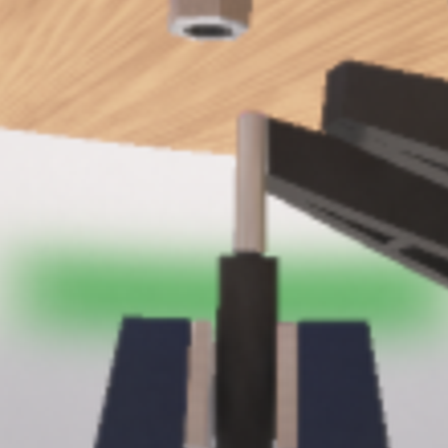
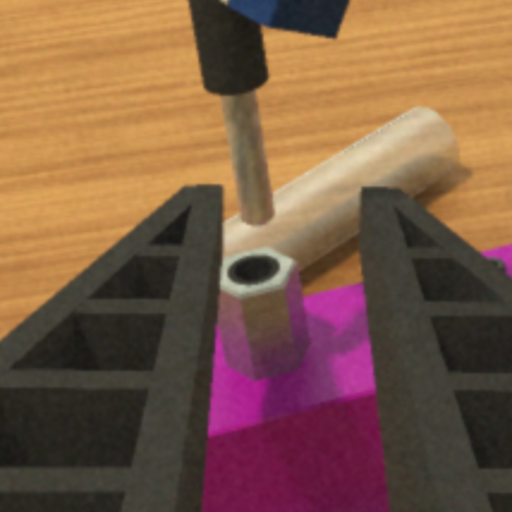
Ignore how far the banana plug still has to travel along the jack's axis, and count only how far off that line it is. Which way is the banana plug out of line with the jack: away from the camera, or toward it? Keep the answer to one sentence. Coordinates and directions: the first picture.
It is out of line away from the camera.
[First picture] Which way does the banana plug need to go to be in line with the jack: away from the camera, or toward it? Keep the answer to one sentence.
It needs to go toward the camera.
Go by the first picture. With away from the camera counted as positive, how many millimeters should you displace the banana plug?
-0.7 mm
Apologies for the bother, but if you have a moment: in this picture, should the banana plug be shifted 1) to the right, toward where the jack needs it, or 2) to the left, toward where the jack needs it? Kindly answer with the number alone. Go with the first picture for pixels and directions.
2
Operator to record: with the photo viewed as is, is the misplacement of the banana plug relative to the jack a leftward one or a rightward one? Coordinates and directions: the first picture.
Rightward
